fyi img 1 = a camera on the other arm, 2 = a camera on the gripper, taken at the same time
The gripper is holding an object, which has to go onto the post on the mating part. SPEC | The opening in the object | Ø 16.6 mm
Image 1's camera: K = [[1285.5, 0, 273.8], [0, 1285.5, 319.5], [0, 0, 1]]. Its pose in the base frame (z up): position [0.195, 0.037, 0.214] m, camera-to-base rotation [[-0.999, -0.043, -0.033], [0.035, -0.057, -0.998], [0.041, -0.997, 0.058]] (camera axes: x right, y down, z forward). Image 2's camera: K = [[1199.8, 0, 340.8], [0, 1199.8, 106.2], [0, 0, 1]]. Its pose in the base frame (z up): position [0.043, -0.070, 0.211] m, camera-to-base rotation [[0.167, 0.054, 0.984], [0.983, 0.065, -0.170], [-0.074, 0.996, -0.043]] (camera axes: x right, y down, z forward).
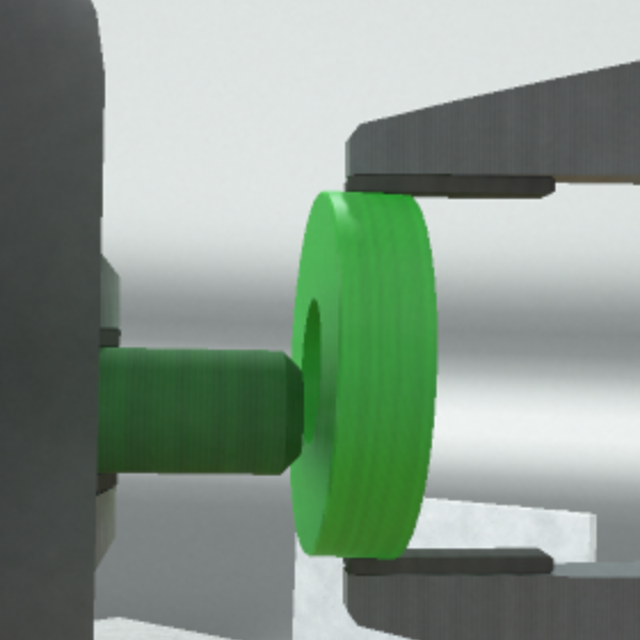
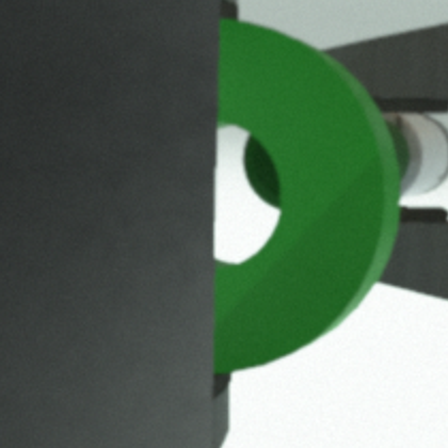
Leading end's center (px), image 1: (310, 371)
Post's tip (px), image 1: (300, 412)
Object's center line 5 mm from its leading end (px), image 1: (355, 373)
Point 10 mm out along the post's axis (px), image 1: (392, 414)
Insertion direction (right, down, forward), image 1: [-1.00, -0.02, -0.07]
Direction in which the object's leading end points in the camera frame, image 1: [-0.99, -0.05, -0.10]
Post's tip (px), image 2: (289, 160)
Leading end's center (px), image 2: (238, 193)
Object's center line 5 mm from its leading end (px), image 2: (224, 194)
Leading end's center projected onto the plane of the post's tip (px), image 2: (241, 193)
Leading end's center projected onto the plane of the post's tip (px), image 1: (296, 371)

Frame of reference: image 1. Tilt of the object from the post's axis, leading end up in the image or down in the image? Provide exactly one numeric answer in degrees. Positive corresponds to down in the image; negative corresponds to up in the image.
-1

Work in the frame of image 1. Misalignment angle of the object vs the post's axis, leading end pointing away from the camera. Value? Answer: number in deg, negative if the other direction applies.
-2

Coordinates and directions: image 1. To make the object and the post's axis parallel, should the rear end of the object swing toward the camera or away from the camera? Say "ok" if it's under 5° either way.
ok

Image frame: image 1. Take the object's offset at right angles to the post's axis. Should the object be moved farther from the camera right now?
No

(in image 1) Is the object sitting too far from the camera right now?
Yes

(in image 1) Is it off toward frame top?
Yes
